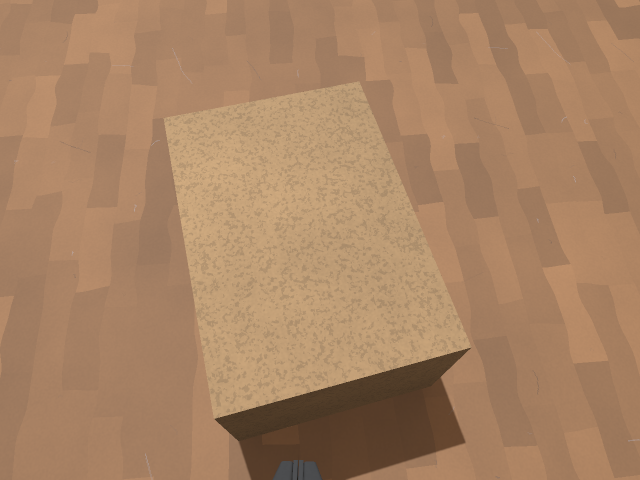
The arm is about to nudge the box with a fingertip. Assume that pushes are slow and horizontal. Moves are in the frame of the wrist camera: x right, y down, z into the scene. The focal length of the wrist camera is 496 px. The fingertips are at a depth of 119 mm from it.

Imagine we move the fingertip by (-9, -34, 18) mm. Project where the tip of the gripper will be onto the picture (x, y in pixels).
(268, 319)

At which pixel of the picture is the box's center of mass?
(300, 255)

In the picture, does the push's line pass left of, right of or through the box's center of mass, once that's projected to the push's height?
Left of it

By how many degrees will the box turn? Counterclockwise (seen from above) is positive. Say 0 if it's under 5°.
-12

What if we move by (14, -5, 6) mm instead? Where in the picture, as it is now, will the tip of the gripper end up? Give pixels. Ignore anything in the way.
(354, 441)

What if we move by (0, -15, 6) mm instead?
(299, 403)

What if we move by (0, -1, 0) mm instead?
(298, 469)

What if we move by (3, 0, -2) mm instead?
(309, 477)

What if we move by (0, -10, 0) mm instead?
(298, 431)
